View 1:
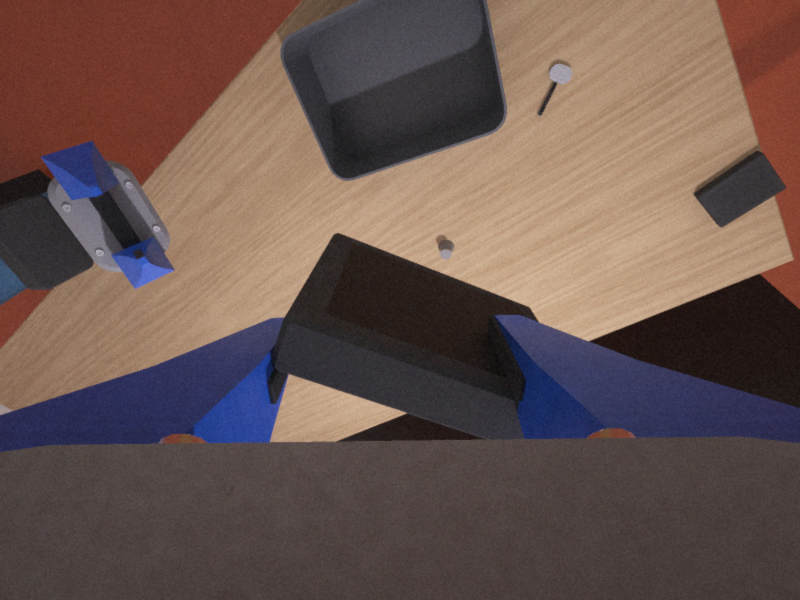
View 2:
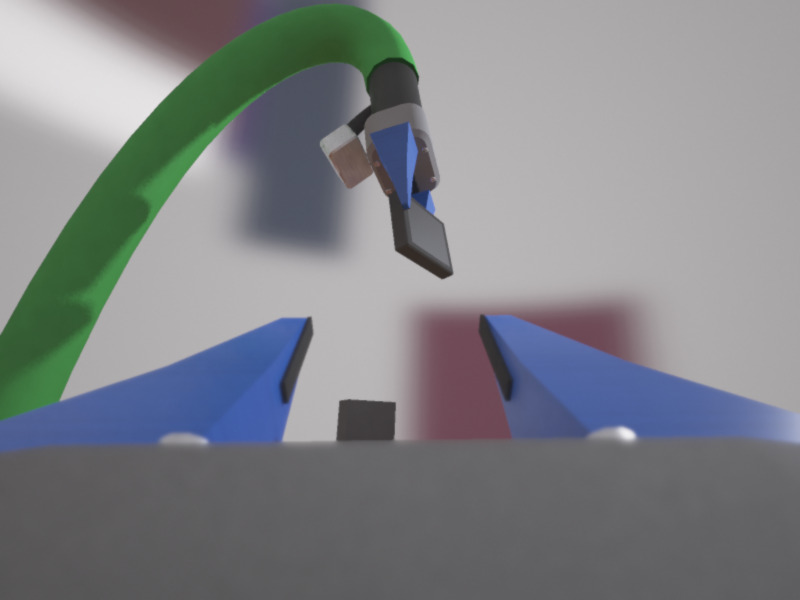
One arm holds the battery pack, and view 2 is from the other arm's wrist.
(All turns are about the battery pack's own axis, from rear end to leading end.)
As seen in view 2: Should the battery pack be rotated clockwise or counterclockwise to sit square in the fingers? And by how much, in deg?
Clockwise, 22 degrees
